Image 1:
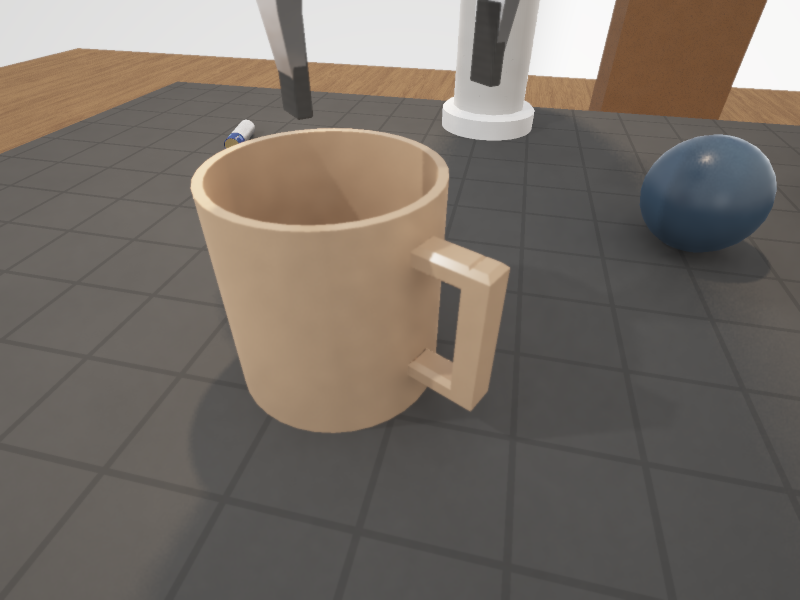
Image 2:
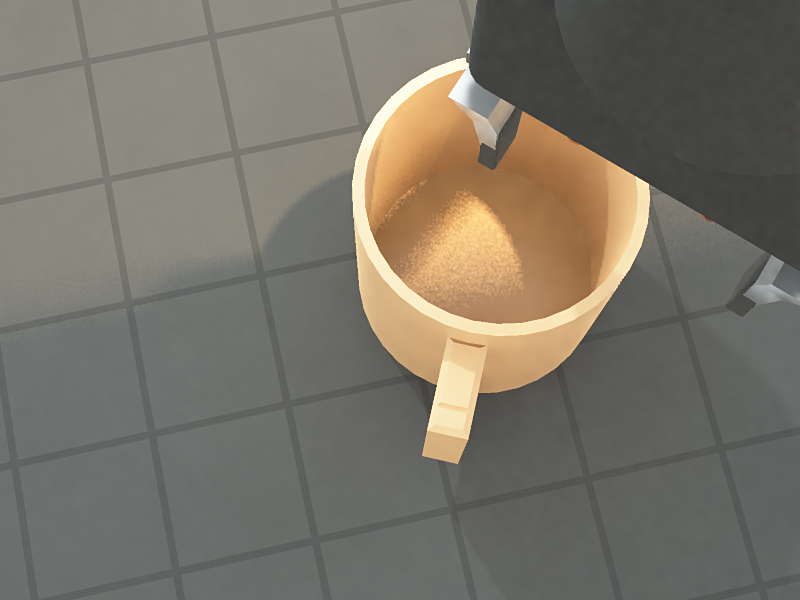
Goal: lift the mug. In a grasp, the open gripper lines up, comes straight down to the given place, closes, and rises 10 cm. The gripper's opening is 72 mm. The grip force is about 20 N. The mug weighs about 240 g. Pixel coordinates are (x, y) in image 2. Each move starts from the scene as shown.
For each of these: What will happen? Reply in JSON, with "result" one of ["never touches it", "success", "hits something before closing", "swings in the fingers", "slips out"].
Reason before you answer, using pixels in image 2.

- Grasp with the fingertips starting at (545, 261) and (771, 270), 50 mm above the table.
Way in: clear.
The fingers overlap it by 39 mm from their tips.
Width at the pads: 4 mm
Once gripped, the pads press on it head-on.
Weight: about 240 g
Center of mass: (483, 260), 41 mm horizontally from the middle of where it's gripped
The pads can hold that.
Answer: {"result": "success"}

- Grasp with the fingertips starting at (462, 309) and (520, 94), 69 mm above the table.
Way in: a finger hits the mug at (509, 56).
Answer: {"result": "hits something before closing"}

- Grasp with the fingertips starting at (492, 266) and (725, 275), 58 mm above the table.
Way in: clear.
The fingers overlap it by 31 mm from their tips.
Width at the pads: 8 mm
Once gripped, the pads press on it about 5° from head-on.
Weight: about 240 g
Center of mass: (483, 260), 41 mm horizontally from the middle of where it's gripped
The pads can hold that.
Answer: {"result": "success"}

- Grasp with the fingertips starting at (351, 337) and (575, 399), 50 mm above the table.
Way in: clear.
The fingers overlap it by 39 mm from their tips.
Width at the pads: 38 mm
Once gripped, the pads press on it head-on.
Weight: about 240 g
Center of mass: (483, 260), 37 mm horizontally from the middle of where it's gripped
The pads can hold that.
Answer: {"result": "success"}

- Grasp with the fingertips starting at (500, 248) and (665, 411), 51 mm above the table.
Way in: clear.
The fingers overlap it by 37 mm from their tips.
Width at the pads: 4 mm
Once gripped, the pads press on it head-on.
Weight: about 240 g
Center of mass: (483, 260), 38 mm horizontally from the middle of where it's gripped
The pads can hold that.
Answer: {"result": "success"}

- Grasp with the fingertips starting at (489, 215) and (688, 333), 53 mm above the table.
Way in: clear.
The fingers overlap it by 36 mm from their tips.
Width at the pads: 4 mm
Once gripped, the pads press on it head-on.
Weight: about 240 g
Center of mass: (483, 260), 40 mm horizontally from the middle of where it's gripped
The pads can hold that.
Answer: {"result": "success"}
